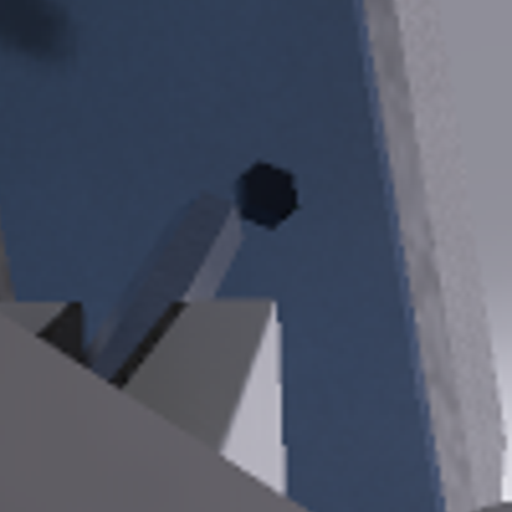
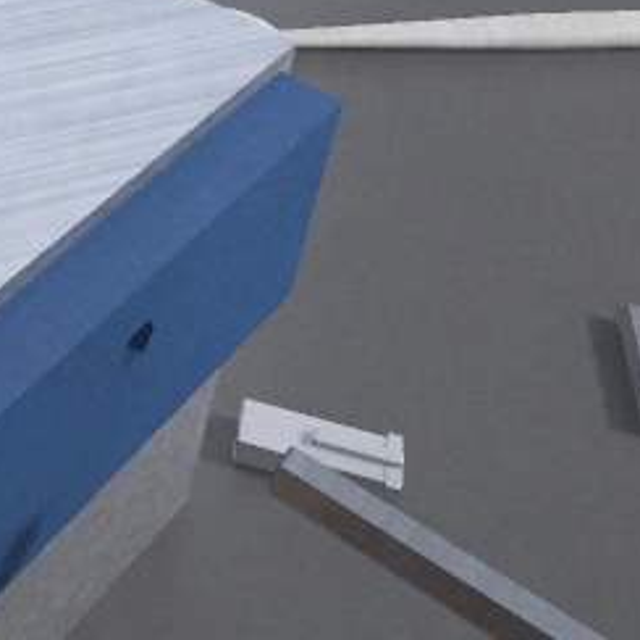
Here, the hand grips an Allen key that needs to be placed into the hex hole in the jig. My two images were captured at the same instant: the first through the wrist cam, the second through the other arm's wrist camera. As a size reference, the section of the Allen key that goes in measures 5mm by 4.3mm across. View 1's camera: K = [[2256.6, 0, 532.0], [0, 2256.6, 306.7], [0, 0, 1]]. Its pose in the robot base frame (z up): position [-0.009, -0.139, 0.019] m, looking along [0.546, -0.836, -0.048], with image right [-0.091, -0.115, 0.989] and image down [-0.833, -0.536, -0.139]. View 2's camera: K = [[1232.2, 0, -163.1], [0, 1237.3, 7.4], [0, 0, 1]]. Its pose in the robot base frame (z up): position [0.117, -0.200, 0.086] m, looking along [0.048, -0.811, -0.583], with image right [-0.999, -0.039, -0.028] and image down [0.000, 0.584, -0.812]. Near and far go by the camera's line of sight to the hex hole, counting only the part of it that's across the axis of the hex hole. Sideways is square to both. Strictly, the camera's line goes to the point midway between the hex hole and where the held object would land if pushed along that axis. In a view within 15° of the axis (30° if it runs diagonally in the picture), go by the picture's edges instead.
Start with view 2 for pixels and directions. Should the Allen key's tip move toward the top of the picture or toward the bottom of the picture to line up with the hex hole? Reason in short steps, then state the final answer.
Tip at (279, 468), hex hole at (137, 345)
Gap along the axis ≈ 15.8 mm
Pushed straight in, it lands at (129, 362)
Its miss has a component of 18.9 px toward the bottom of the picture
Scale that way ≈ 10.7 px/mm
Offset = 18.9 / 10.7 = 1.8 mm
So: up
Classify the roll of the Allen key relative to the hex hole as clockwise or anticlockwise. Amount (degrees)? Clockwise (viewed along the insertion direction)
0°
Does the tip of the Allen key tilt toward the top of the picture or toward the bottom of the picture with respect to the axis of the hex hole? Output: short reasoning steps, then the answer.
Tip at (279, 468)
20 mm back along its center line: (521, 621)
If it were straight, that would be at (514, 634)
The difference has a component of 14.3 px toward the top of the picture
At about 13.09 px/mm, that's 14.3 / 13.09 = 1.1 mm
Its tail end leans asin(1.1 / 20) = 3° that way, so its tip points toward the bottom of the picture
So: down
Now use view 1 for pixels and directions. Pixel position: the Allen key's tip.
(209, 224)
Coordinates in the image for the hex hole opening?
(265, 195)
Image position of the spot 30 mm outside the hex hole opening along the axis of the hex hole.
(203, 275)
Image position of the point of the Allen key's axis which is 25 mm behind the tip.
(150, 327)
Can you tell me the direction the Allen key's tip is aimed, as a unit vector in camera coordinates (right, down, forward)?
[0.00, -0.28, 0.96]
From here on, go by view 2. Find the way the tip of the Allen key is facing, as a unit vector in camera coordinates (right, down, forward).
[-0.73, -0.38, 0.57]
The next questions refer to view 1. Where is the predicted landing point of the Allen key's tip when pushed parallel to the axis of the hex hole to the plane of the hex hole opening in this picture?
(241, 186)
